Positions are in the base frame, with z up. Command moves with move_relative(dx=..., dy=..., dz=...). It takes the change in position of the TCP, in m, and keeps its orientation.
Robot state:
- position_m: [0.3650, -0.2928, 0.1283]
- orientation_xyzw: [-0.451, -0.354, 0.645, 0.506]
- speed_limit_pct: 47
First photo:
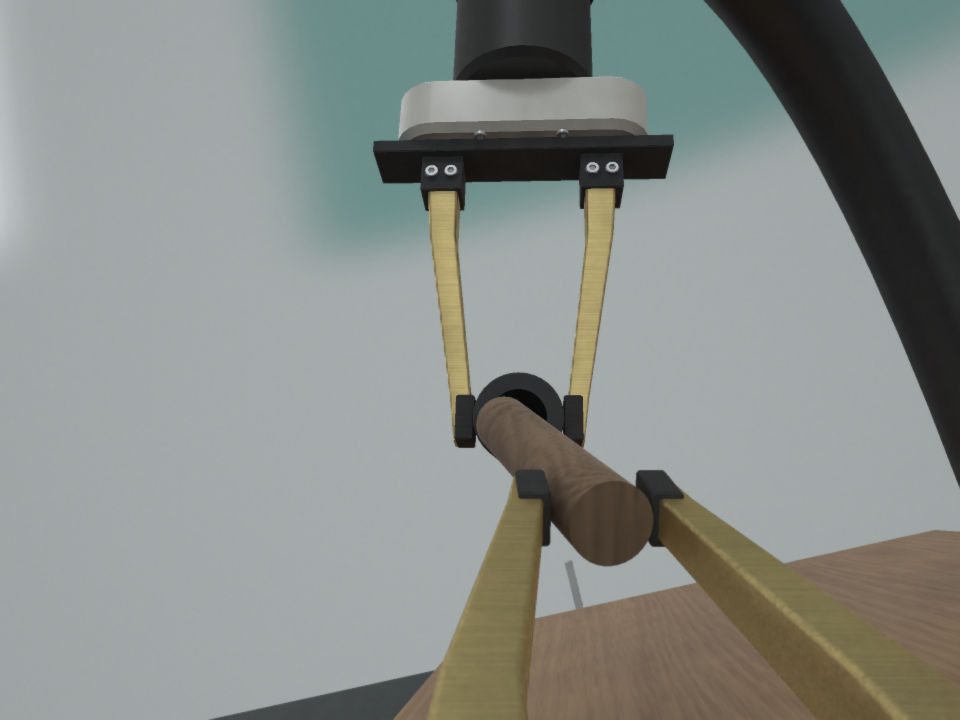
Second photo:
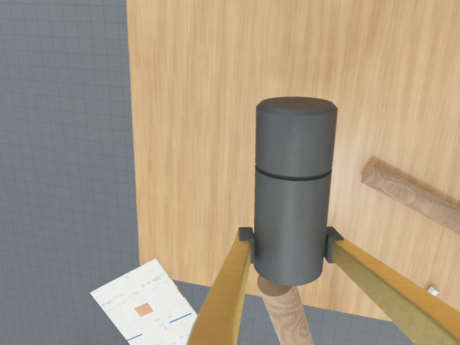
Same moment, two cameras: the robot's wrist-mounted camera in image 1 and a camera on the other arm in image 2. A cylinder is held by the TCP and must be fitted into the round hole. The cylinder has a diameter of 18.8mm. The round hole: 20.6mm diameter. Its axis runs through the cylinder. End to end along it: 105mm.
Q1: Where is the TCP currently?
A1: [0.3650, -0.2928, 0.1283]
